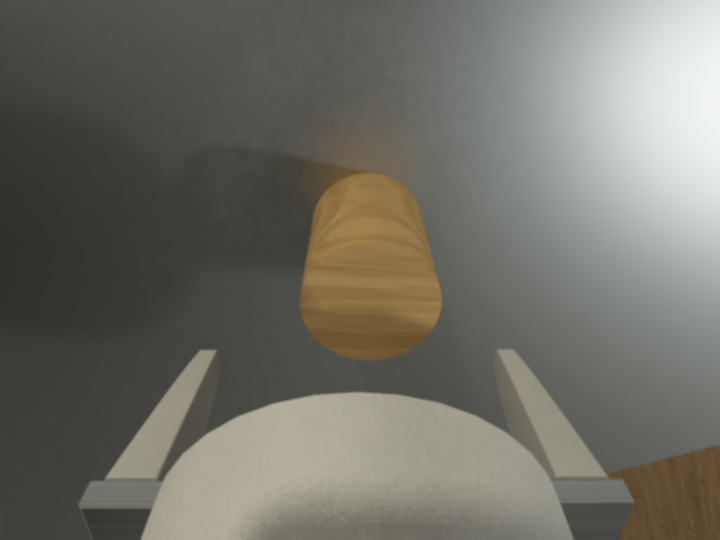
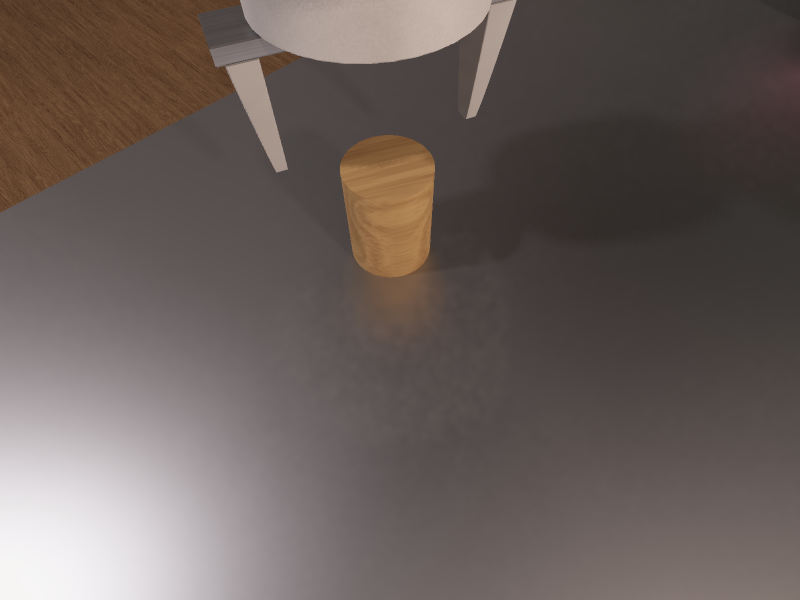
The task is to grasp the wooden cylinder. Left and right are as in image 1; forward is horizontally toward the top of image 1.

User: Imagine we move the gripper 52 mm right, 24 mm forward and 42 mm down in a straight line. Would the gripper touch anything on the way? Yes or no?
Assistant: Yes
